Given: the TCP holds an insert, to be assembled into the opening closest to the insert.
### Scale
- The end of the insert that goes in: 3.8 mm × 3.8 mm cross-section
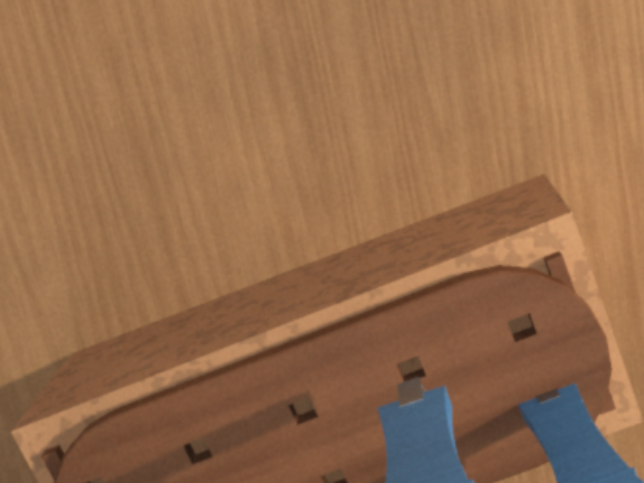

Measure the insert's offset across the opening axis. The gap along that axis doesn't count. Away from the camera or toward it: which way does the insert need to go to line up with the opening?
away
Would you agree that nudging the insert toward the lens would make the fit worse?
Yes
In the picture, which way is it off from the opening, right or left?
left
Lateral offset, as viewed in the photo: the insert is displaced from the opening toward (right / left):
Left
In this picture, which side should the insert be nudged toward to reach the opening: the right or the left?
It should be nudged toward the right.
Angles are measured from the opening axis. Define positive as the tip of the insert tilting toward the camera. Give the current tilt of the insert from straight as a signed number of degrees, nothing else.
-2
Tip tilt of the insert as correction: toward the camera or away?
As correction, the tip should be tilted 2° toward the camera.
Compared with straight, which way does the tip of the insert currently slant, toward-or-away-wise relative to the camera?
Away from the camera
